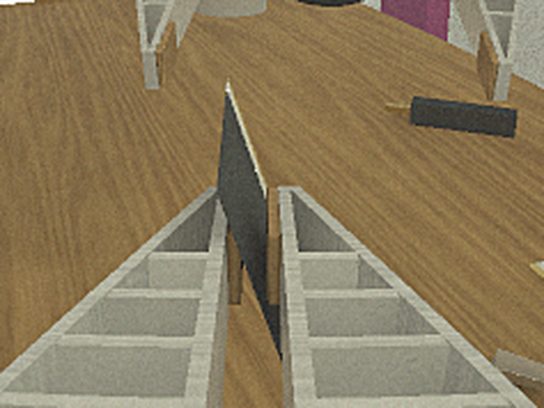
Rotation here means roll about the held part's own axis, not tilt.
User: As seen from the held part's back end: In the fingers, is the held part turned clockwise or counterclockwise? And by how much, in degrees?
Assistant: Counterclockwise, 18°
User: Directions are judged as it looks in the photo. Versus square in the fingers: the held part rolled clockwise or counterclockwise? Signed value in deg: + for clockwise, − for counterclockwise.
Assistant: -18
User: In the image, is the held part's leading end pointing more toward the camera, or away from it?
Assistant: Away
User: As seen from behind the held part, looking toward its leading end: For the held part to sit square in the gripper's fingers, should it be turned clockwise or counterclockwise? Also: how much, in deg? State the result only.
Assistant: Clockwise, 18°
